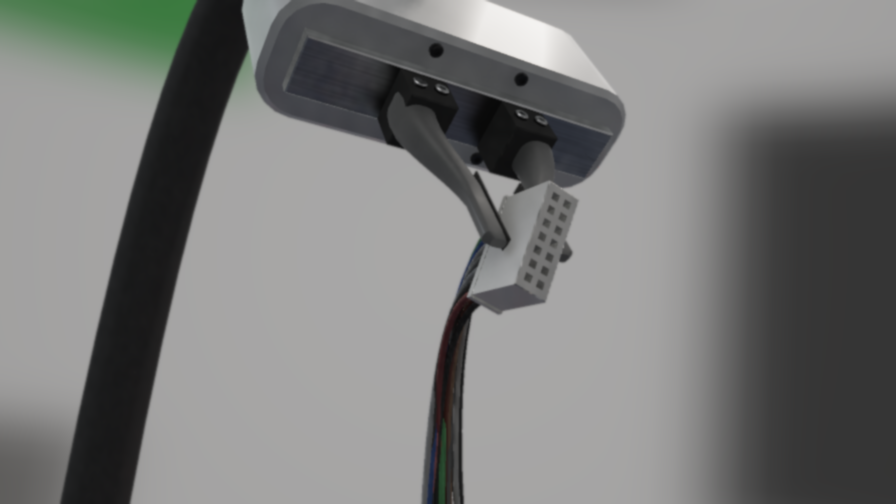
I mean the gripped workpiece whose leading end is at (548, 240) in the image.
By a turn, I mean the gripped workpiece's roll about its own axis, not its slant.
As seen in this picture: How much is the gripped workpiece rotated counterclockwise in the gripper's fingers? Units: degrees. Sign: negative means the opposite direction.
-17
